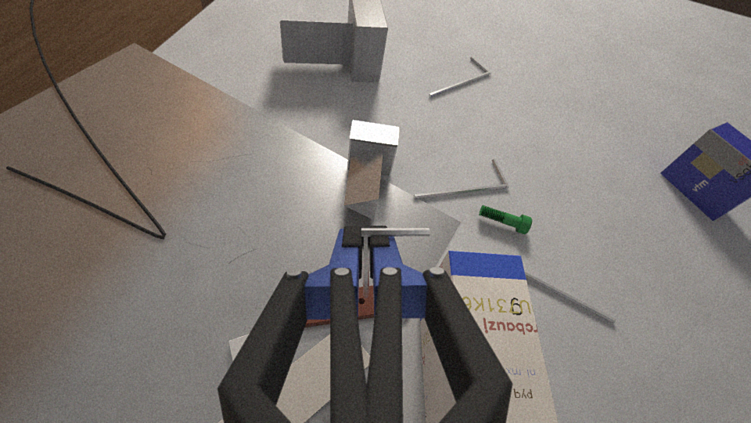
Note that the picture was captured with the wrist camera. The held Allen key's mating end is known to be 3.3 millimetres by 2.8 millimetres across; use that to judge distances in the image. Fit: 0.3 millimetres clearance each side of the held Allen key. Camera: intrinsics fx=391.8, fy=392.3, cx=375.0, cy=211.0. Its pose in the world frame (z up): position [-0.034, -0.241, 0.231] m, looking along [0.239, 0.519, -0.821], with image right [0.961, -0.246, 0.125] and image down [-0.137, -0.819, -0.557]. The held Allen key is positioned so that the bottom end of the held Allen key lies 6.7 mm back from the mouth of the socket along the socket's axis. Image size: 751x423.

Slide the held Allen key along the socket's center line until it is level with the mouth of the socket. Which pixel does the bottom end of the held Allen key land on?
(364, 300)

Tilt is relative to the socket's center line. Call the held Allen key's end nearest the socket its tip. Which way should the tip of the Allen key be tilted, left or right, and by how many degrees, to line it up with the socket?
Left, 5 degrees

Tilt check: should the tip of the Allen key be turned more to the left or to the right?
left

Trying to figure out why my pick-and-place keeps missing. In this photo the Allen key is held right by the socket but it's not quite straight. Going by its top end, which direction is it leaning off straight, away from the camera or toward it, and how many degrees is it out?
Toward the camera, 4°

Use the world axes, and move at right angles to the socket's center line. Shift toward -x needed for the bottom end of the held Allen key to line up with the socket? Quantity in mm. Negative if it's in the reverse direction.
2.0

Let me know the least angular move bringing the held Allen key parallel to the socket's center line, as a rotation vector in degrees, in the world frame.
[-1, 6, 0]

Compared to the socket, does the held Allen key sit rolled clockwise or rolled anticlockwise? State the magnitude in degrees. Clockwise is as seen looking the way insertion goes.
Unclear from this view: somewhere between 31° clockwise and 11° anticlockwise. A closer look or another angle would help.

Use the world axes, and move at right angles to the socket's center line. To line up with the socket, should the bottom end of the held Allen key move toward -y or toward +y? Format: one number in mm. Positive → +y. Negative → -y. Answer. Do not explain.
-0.3

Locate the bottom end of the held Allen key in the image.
(366, 295)

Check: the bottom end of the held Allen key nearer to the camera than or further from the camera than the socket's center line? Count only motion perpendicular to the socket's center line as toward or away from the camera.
further

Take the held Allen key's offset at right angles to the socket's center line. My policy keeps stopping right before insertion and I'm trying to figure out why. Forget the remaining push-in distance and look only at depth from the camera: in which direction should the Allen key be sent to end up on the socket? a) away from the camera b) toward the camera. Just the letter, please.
b

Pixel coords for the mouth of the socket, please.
(361, 301)

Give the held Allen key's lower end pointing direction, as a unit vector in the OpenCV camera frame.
[-0.02, 0.53, 0.85]

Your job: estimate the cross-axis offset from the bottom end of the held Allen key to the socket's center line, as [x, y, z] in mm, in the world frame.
[-2.0, -0.3, 0.0]

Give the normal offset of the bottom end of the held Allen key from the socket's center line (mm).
2.0 mm
